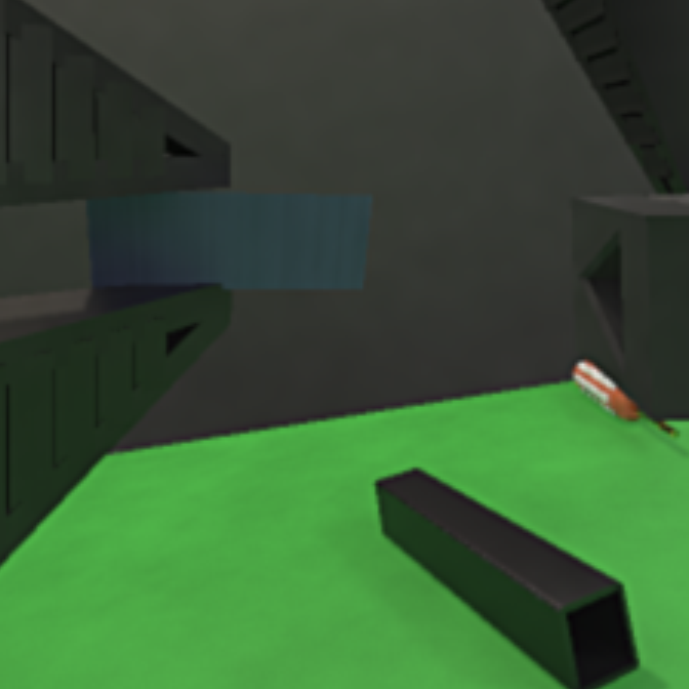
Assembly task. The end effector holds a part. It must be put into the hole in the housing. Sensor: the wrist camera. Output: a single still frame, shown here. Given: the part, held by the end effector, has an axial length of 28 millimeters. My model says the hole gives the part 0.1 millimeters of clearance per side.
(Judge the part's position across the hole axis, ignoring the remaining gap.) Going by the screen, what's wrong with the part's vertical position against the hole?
It's high

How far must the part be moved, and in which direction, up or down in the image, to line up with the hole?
6.8 mm down

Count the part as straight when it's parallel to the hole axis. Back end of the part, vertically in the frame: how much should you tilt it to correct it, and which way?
2°, down

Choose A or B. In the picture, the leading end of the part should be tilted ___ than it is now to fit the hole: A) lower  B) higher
B

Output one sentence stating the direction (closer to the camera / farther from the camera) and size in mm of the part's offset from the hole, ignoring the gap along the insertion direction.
The part is 6.1 mm farther from the camera.

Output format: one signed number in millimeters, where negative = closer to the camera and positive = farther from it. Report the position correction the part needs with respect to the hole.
-6.1

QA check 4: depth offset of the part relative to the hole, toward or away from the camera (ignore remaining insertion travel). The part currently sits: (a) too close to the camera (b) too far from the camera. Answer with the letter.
b

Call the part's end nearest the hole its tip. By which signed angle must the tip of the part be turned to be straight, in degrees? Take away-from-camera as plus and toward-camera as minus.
-9°
